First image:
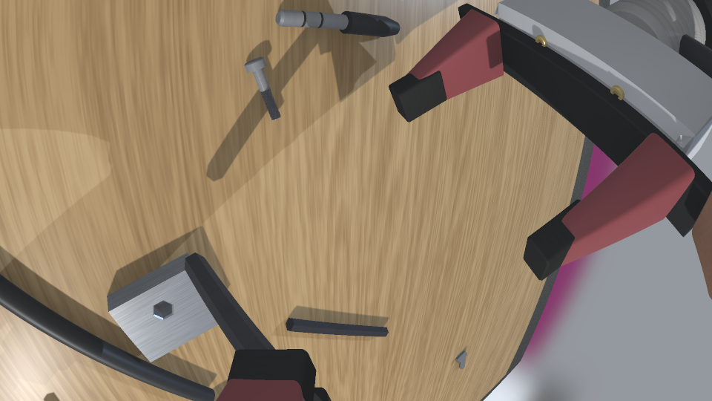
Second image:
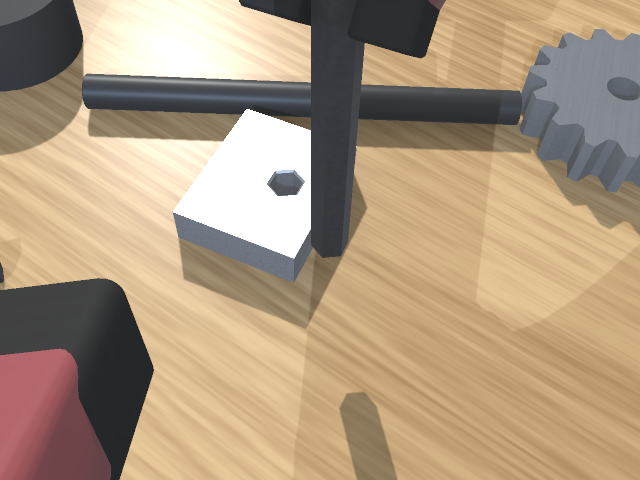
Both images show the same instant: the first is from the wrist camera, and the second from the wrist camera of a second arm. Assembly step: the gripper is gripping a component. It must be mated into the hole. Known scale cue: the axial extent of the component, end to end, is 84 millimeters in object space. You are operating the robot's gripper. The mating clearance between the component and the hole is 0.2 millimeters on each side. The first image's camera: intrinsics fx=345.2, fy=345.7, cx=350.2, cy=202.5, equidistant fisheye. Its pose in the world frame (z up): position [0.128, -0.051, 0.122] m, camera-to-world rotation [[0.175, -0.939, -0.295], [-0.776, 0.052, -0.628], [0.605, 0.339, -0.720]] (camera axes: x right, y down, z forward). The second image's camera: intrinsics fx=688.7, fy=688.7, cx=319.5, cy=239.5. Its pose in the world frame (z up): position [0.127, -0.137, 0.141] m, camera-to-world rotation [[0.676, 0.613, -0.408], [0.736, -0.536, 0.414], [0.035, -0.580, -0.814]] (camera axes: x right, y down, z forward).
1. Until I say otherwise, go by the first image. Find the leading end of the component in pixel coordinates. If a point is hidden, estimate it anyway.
[193, 262]

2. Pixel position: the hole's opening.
[163, 310]

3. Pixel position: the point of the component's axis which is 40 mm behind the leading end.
[244, 335]

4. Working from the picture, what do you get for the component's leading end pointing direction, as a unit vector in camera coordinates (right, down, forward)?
[-0.65, -0.32, 0.69]

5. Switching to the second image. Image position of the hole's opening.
[285, 182]

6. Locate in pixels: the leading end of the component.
[329, 244]

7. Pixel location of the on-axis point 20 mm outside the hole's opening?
[285, 124]

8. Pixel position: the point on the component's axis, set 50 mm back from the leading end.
[337, 66]

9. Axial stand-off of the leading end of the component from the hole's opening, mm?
11.6 mm

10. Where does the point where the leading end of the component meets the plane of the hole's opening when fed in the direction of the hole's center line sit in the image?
[327, 274]

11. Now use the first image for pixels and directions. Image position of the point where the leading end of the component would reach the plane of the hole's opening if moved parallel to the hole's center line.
[186, 246]

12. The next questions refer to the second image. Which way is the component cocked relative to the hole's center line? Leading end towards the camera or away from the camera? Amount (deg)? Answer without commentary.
away, 3°

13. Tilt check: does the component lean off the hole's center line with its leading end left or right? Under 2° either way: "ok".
ok

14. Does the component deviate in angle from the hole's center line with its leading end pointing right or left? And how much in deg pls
right, 1°

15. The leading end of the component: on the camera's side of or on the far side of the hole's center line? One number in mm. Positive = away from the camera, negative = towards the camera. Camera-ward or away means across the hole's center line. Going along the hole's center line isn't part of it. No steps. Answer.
-26.4

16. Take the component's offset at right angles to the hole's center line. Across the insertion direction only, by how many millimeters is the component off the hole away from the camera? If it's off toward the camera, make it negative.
-26.4 mm

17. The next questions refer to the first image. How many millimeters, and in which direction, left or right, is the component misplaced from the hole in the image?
17.1 mm, right

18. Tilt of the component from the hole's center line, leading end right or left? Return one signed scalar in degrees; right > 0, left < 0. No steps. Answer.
-3

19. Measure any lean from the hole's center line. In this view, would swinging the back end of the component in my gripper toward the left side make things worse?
No
